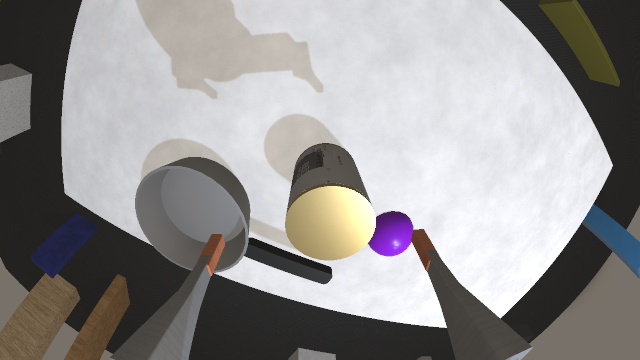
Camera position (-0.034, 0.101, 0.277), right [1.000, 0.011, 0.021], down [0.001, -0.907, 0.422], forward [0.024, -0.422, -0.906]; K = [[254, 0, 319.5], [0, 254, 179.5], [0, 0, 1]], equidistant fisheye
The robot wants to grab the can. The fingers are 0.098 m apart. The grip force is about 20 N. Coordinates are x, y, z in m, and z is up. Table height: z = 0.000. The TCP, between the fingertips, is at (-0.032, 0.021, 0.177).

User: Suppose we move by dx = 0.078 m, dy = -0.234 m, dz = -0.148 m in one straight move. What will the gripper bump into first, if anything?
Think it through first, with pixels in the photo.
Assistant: Path of the gripper's tip: (318, 239) to (366, 296)
Height above the table: 0.177 m to 0.029 m
Nothing is in the way.
Answer: Nothing
